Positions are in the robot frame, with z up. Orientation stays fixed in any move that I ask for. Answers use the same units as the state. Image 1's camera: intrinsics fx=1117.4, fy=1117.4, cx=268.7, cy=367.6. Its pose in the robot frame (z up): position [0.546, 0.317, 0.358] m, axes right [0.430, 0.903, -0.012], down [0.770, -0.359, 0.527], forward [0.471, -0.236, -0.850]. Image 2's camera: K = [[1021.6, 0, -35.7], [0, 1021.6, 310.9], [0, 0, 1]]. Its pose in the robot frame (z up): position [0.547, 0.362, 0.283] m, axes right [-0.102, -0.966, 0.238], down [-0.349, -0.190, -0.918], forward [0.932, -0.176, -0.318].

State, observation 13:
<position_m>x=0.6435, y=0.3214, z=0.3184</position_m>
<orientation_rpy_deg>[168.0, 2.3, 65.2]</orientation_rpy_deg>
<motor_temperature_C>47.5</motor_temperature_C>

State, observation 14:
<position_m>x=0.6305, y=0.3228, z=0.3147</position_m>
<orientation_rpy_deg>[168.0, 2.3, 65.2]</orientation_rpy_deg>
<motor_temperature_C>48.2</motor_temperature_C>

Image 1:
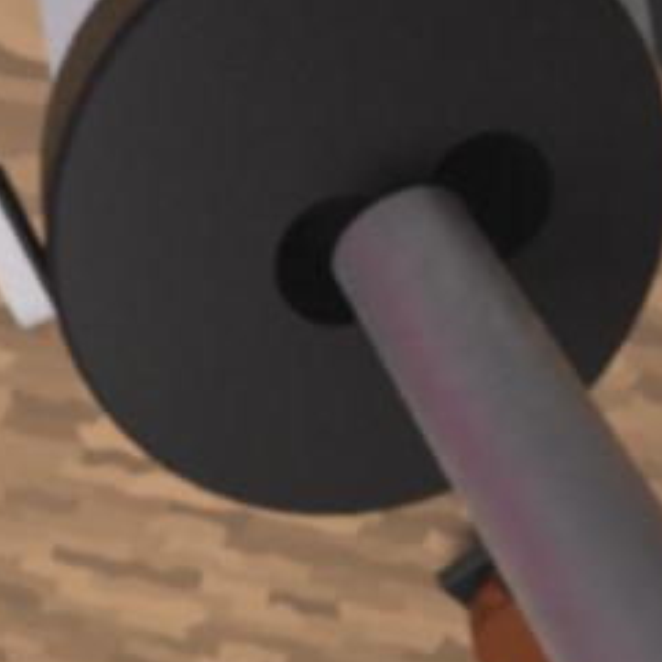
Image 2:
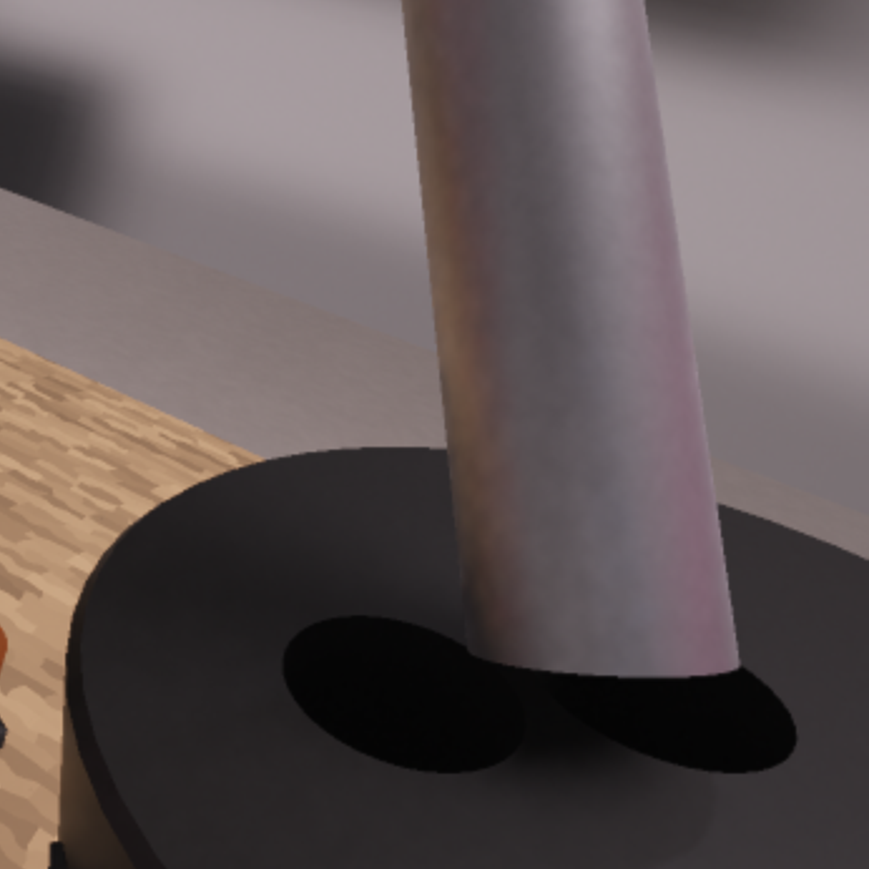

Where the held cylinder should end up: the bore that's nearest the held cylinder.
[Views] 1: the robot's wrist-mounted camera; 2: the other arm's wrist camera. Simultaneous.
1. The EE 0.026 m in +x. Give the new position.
x=0.6565, y=0.3228, z=0.3147

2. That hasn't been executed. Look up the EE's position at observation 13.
x=0.6435, y=0.3214, z=0.3184

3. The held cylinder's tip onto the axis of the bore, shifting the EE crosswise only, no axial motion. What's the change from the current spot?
x=0.0010, y=-0.0057, z=0.0014
